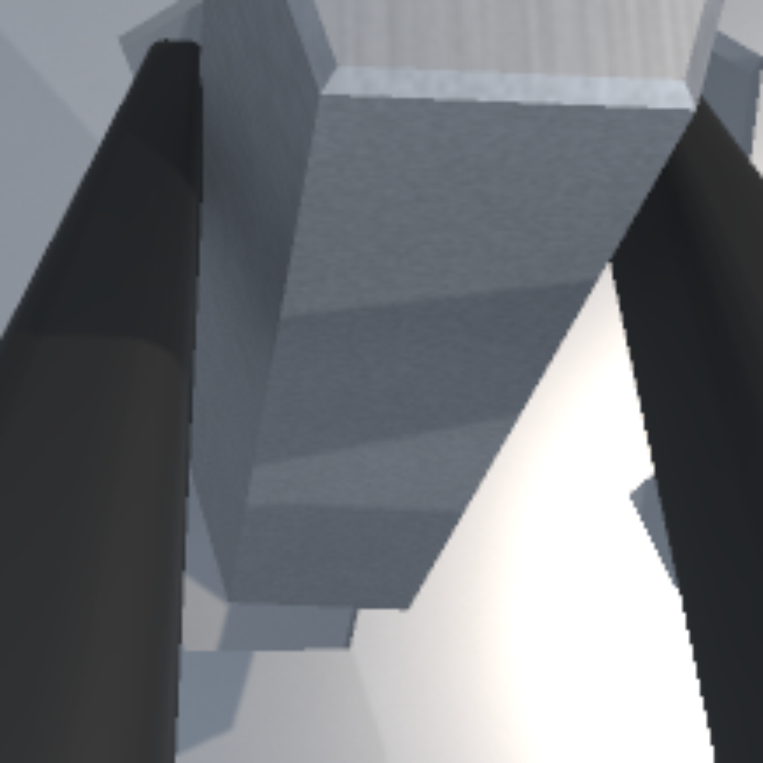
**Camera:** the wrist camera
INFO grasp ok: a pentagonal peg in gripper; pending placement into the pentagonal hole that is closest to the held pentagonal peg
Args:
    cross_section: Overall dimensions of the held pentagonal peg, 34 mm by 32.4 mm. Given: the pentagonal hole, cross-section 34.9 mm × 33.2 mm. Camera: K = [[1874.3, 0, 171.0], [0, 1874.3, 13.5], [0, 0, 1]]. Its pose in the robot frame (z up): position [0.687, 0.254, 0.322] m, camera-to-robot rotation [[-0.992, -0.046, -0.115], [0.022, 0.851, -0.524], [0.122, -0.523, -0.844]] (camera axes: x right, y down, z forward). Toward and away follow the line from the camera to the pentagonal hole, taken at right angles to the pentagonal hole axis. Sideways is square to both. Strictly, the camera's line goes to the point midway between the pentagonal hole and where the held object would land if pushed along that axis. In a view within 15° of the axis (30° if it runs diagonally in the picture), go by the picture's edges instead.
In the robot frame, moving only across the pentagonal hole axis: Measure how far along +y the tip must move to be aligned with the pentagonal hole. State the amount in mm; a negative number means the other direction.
-1.5
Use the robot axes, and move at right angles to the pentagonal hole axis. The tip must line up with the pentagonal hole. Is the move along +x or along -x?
+x
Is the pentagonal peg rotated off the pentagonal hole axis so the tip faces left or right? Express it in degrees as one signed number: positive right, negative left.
+4
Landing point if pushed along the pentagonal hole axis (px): x=280, y=547
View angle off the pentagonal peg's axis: 16 deg
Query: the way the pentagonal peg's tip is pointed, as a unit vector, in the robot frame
[-0.11, -0.04, -0.99]
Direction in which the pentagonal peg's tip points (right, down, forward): [-0.01, 0.49, 0.87]
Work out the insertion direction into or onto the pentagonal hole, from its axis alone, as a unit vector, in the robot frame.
[0.00, 0.00, -1.00]
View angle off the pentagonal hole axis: 19 deg
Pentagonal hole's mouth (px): x=260, y=536
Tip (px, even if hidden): x=317, y=486
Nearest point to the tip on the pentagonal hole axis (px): x=296, y=473
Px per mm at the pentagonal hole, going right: 7.6
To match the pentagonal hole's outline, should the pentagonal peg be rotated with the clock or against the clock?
against
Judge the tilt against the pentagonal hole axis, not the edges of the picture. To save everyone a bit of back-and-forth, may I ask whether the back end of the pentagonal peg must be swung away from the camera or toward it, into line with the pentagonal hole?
Away
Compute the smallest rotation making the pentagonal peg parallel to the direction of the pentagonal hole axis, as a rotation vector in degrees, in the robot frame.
[2, -6, 0]
